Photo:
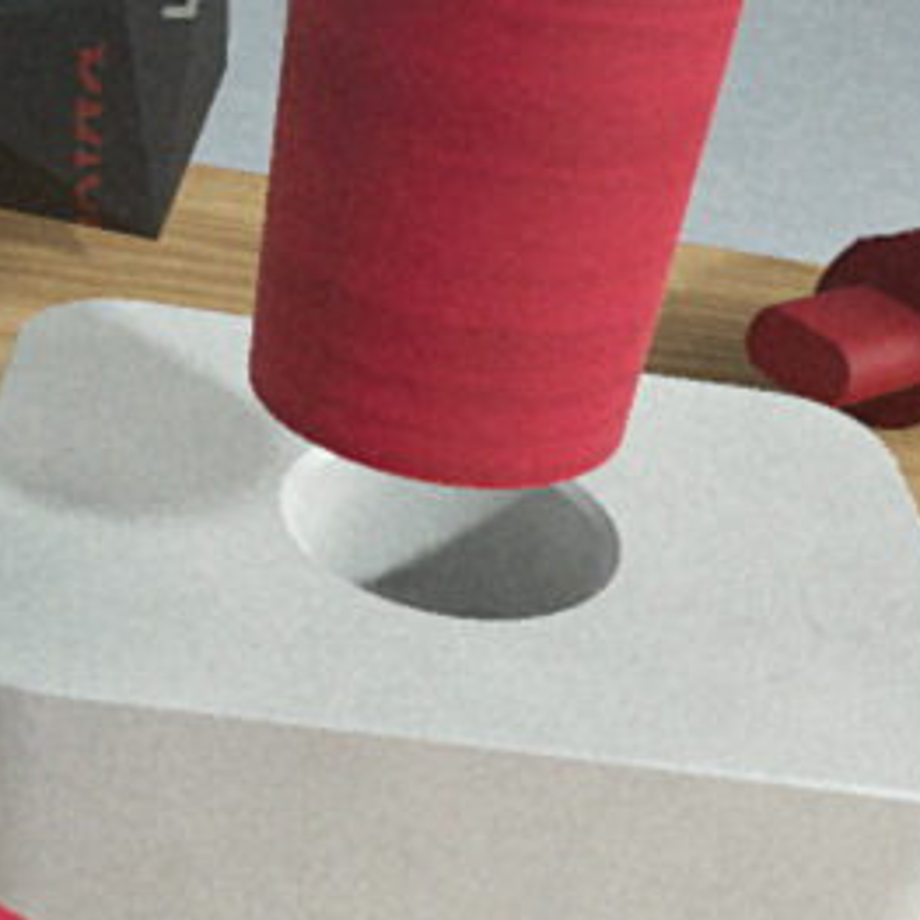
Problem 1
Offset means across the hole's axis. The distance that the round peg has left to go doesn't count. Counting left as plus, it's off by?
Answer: 3.6 mm
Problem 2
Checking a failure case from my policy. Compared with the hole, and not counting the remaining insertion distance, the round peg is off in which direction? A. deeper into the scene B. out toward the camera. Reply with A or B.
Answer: B
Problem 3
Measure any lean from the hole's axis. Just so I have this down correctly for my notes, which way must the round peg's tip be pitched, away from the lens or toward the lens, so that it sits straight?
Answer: Away
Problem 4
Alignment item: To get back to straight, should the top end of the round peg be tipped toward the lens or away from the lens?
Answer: The top end should be tipped 2.1° toward the lens.
